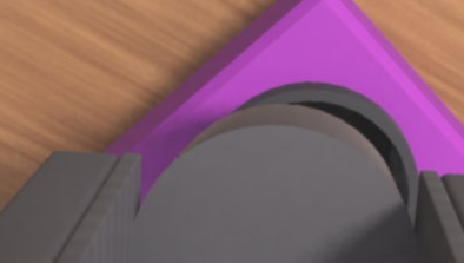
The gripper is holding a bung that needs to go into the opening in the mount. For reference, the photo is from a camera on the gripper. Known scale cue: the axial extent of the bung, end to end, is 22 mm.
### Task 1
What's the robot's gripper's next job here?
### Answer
Tilt the bung's back end 2° to the right, pivoting on its leading end. Shift the bung 3.5 mm to the right and 5.2 mm away from the viewer. Then push it straight in.

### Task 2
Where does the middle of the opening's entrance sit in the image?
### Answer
(309, 197)

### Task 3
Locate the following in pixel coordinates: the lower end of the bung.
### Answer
(286, 185)

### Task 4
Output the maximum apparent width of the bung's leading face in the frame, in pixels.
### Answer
162 px

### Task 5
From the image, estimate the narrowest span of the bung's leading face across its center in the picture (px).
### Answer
154 px

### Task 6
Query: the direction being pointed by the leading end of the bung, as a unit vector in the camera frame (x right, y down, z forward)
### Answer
[-0.01, -0.12, 0.99]

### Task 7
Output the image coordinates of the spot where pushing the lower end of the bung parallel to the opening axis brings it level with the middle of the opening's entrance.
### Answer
(287, 166)

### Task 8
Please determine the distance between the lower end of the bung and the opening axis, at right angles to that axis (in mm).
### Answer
6.3 mm
